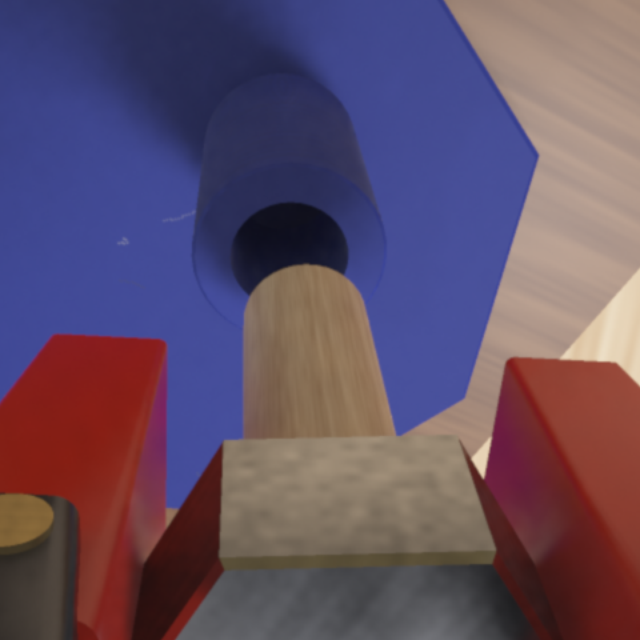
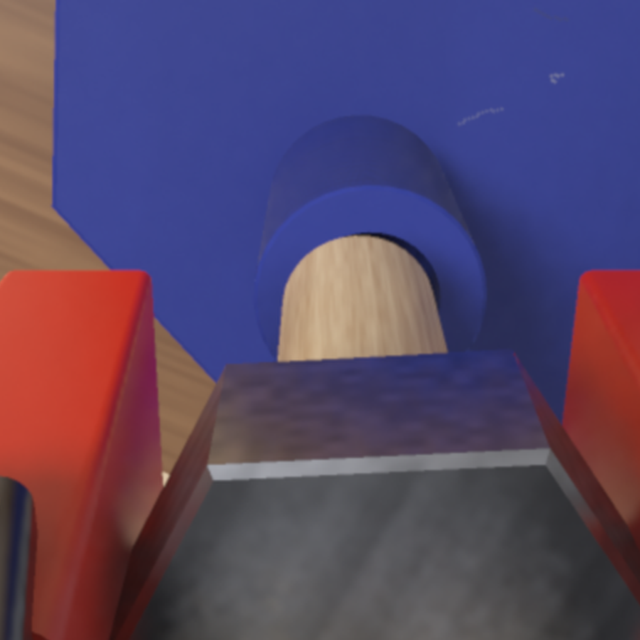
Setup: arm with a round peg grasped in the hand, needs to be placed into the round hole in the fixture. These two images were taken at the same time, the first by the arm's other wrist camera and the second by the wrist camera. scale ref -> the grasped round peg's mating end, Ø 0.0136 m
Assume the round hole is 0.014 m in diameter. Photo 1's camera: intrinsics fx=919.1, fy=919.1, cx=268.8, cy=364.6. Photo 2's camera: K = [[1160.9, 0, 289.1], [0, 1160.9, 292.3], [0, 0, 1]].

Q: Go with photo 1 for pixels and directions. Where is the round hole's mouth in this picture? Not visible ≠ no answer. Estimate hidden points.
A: x=289, y=257
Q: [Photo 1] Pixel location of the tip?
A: x=305, y=320
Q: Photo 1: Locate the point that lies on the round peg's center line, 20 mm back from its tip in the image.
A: x=316, y=423
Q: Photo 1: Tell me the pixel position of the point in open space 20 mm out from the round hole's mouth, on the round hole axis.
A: x=296, y=345
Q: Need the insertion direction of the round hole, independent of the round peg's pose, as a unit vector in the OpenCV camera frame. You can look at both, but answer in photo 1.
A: [-0.02, -0.54, 0.84]
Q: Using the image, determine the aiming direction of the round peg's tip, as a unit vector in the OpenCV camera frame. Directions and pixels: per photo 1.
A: [-0.02, -0.51, 0.86]
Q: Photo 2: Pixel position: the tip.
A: x=358, y=307
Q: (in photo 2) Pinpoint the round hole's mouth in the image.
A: x=369, y=299
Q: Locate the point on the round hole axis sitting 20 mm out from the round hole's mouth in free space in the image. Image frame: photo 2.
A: x=379, y=380
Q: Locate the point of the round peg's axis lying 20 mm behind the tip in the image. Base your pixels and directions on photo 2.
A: x=365, y=406
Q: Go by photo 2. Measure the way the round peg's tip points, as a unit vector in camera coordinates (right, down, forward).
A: [0.03, -0.35, 0.94]
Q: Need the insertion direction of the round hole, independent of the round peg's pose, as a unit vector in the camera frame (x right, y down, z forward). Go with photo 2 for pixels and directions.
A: [0.03, -0.33, 0.94]
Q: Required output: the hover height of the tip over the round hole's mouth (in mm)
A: 10.0 mm
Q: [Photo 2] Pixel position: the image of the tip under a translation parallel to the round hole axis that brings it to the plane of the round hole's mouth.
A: x=354, y=273
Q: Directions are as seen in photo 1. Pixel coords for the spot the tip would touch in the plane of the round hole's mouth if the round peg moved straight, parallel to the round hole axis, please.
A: x=300, y=279
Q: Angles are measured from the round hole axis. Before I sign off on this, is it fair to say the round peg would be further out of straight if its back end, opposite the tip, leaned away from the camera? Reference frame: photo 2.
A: Yes
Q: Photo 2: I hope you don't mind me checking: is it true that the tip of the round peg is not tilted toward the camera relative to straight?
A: No
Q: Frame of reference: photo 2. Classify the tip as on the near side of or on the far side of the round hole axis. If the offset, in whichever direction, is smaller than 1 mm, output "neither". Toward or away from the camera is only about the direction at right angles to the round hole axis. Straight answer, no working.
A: near side
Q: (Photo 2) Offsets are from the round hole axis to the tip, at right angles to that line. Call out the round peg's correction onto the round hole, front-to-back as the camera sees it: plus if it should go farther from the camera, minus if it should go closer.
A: +2.9 mm
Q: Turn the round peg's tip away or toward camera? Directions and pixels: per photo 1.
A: toward
